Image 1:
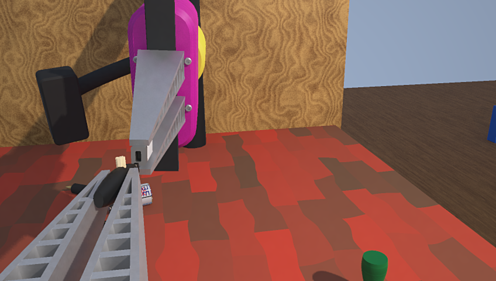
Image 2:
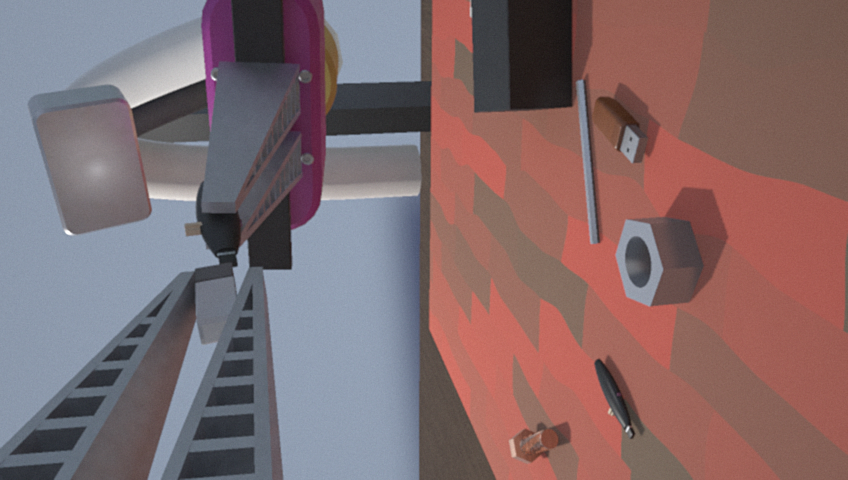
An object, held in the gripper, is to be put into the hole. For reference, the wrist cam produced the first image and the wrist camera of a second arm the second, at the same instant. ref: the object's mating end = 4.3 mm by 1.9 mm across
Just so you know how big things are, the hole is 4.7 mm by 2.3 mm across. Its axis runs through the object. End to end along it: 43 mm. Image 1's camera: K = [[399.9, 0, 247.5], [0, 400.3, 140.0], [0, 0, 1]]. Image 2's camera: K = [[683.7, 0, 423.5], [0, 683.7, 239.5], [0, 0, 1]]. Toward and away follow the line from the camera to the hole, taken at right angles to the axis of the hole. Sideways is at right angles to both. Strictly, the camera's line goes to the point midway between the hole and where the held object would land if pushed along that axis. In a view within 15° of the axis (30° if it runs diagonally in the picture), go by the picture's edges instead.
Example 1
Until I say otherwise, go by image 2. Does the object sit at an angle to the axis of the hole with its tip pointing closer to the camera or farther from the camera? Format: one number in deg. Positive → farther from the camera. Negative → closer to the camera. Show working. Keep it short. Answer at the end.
Tip at x=228, y=264
20 mm back along its center line: x=219, y=223
If it were straight, that would be at x=224, y=231
The difference has a component of 8.2 px closer to the camera
At about 3.37 px/mm, that's 8.2 / 3.37 = 2.4 mm
Its tail end leans asin(2.4 / 20) = 7° that way, so its tip points farther from the camera
Final answer: 7
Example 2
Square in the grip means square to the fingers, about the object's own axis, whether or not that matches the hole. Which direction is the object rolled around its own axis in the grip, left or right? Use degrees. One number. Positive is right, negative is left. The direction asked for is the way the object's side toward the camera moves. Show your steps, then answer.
Across its tip, its midline runs from x=219, y=266 to x=237, y=263
Square in the fingers, that would run from x=219, y=266 to x=237, y=263
So it's rolled about 0°
Final answer: 0
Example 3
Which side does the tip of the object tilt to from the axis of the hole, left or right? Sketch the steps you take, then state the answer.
Tip at x=228, y=264
20 mm back along its center line: x=219, y=223
If it were straight, that would be at x=224, y=231
The difference has a component of 3.9 px left
At about 3.86 px/mm, that's 3.9 / 3.86 = 1.0 mm
Its tail end leans asin(1.0 / 20) = 3° that way, so its tip points right
Final answer: Right
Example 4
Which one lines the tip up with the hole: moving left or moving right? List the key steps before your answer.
Tip at x=228, y=264, hole at x=215, y=276
Gap along the axis ≈ 5.3 mm
Pushed straight in, it lands at x=230, y=275
Its miss has a component of 15.1 px right
Scale that way ≈ 4.37 px/mm
Offset = 15.1 / 4.37 = 3.5 mm
Final answer: Left
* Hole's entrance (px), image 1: x=138, y=156
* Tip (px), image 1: x=137, y=167
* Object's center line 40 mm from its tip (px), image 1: x=101, y=197
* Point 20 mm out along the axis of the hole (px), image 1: x=129, y=169
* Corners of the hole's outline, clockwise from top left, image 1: x=135, y=151, x=140, y=151, x=140, y=161, x=135, y=161
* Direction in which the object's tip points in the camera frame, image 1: [0.03, -0.19, 0.98]
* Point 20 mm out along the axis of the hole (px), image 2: x=211, y=240
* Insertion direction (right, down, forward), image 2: [0.31, 0.43, -0.85]
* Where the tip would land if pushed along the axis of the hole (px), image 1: x=139, y=163
